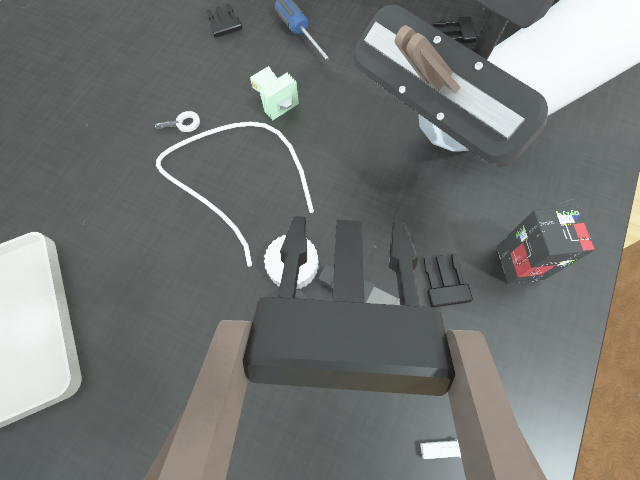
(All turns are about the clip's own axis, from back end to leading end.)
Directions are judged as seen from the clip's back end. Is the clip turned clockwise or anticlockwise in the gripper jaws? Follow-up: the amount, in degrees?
2 degrees clockwise
